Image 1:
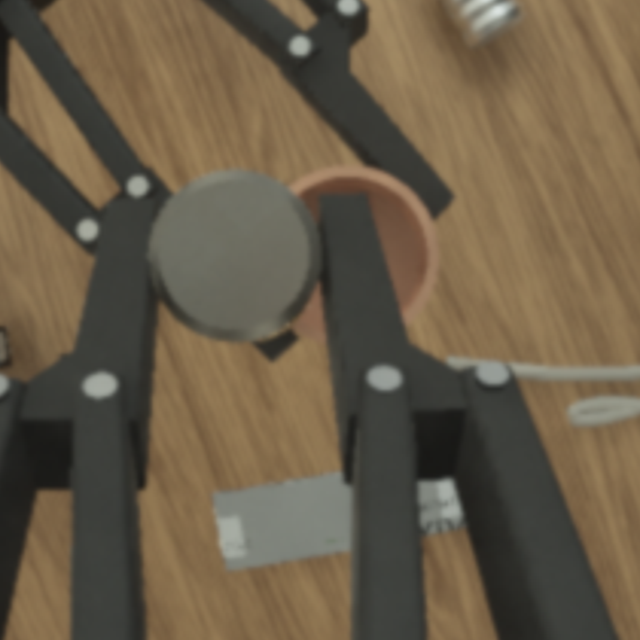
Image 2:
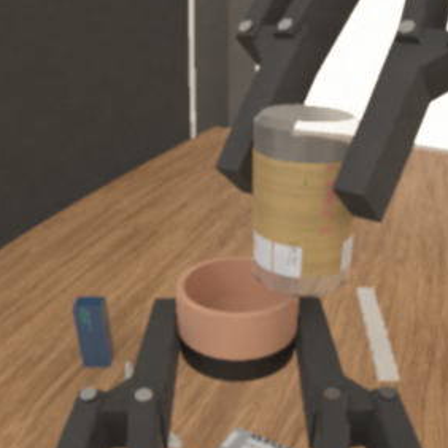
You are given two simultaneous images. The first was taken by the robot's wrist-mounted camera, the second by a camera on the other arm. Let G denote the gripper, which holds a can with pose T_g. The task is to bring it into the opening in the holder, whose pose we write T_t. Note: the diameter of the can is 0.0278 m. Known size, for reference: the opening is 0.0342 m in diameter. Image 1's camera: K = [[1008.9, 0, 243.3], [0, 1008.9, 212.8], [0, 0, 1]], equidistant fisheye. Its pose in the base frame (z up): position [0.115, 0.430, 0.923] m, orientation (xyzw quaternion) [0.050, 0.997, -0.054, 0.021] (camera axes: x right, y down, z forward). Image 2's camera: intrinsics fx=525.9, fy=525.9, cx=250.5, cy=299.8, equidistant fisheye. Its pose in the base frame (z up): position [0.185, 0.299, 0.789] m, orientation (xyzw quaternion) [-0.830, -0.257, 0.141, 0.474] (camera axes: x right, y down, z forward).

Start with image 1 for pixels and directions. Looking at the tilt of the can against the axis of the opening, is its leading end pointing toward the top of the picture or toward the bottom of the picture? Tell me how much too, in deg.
down, 0.7°
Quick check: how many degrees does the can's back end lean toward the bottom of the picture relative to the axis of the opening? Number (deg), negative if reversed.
-0.7
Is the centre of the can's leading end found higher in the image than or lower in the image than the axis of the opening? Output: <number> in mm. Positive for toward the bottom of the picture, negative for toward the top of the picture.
4.1
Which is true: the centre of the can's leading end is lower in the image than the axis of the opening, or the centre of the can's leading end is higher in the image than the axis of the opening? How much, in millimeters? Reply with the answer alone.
lower, 4.1 mm
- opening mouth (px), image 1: [348, 255]
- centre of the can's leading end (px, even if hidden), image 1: [248, 273]
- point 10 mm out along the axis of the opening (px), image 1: [351, 252]
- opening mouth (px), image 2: [237, 283]
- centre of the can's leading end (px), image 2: [300, 275]
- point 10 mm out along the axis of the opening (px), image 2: [237, 255]
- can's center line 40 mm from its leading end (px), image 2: [307, 141]
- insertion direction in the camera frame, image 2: [-0.01, 0.86, 0.52]
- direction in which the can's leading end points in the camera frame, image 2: [0.00, 0.85, 0.52]
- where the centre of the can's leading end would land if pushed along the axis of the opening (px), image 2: [299, 301]
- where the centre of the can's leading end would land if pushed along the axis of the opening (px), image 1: [250, 275]
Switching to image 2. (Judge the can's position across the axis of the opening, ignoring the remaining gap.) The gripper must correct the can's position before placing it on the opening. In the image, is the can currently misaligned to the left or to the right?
To the right
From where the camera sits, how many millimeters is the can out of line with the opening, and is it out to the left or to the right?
19.1 mm, to the right
